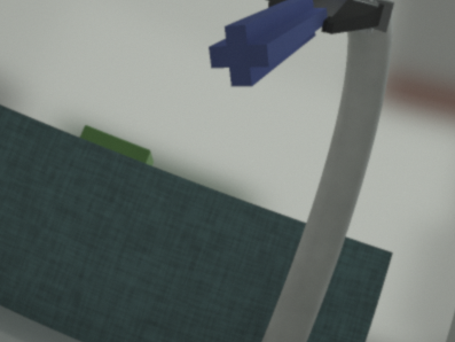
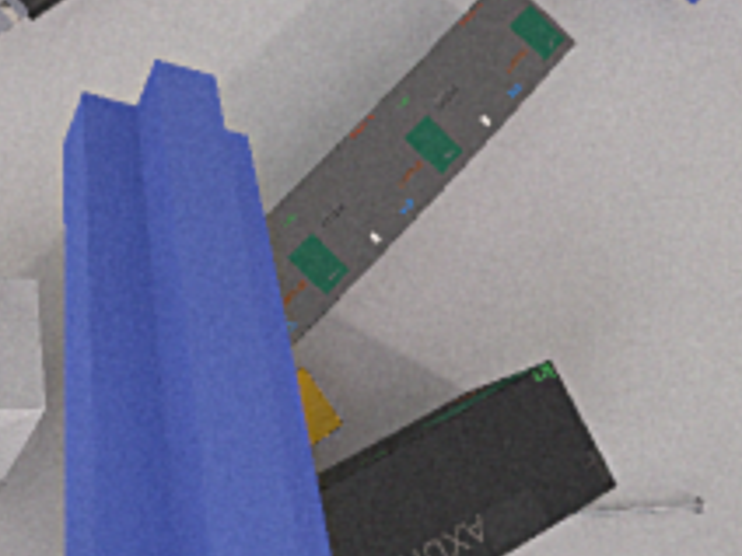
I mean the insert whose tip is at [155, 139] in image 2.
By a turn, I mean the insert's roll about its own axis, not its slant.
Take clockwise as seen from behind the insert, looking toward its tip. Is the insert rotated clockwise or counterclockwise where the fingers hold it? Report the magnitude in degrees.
Clockwise, 17°

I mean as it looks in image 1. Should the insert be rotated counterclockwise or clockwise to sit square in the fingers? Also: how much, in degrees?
Clockwise, 17°
